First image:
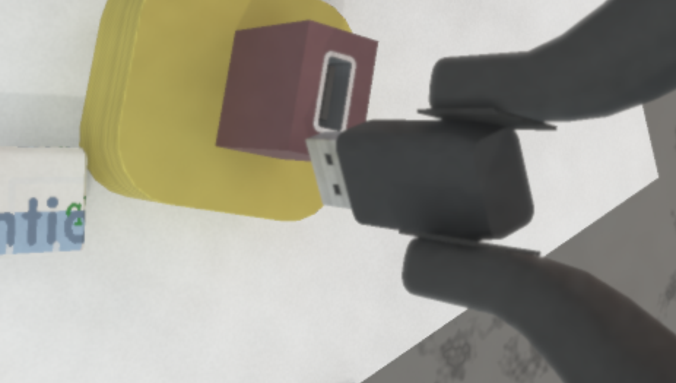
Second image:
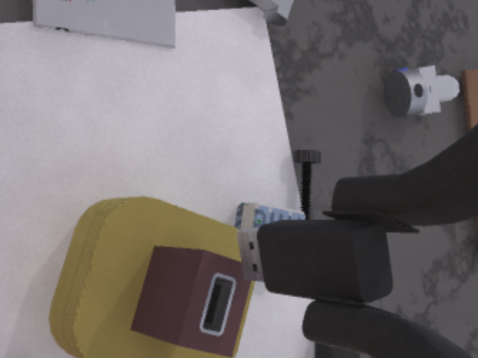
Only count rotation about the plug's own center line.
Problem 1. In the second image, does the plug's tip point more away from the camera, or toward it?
Away

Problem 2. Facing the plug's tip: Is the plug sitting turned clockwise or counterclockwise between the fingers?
Clockwise

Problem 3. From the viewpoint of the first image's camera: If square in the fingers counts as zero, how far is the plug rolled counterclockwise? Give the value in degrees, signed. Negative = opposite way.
28.9
